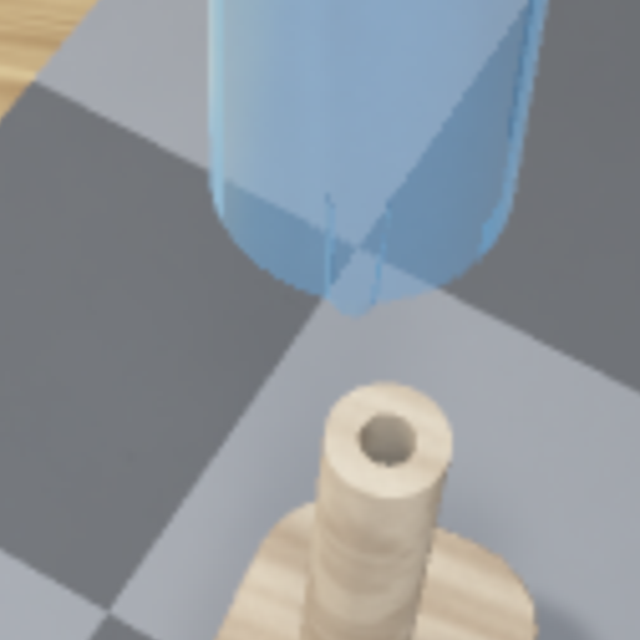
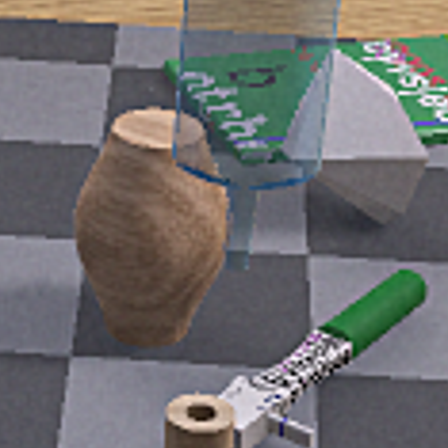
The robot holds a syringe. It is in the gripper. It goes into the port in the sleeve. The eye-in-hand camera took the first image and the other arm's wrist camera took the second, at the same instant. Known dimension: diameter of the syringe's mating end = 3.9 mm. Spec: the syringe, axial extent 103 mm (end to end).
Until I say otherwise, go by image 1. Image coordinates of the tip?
(352, 295)

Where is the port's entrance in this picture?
(388, 439)

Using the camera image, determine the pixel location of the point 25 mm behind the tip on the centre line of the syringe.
(370, 72)

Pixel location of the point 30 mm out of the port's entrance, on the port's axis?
(426, 205)

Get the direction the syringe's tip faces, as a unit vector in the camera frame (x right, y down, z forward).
[-0.02, 0.58, 0.81]

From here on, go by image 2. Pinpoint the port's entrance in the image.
(201, 412)

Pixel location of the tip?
(235, 266)

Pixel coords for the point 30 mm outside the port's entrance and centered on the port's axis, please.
(217, 210)

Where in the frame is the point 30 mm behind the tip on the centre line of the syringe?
(257, 41)

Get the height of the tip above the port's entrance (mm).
21 mm

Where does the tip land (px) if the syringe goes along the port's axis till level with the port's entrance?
(223, 402)

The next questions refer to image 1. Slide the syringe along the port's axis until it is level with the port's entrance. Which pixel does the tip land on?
(332, 449)

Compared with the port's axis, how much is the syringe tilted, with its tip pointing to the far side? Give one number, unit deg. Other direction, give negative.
2

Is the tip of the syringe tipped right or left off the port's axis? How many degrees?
Right, 1°

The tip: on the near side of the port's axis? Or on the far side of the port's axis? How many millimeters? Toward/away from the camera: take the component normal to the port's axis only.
Near side, 1 mm

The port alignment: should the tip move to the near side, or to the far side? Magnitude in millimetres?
Far side, 1 mm
